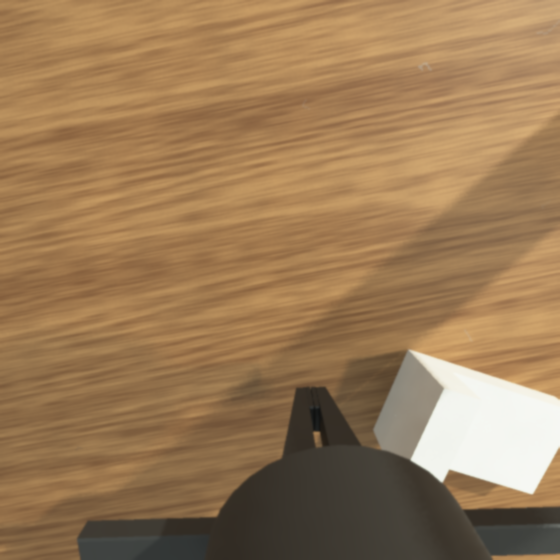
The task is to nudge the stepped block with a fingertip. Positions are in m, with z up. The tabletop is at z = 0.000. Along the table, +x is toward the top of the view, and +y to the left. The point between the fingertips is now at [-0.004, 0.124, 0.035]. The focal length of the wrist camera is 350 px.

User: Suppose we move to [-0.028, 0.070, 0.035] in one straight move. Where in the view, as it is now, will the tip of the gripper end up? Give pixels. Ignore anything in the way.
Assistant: [427, 447]

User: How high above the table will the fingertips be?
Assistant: 0.035 m

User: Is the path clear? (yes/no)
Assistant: no
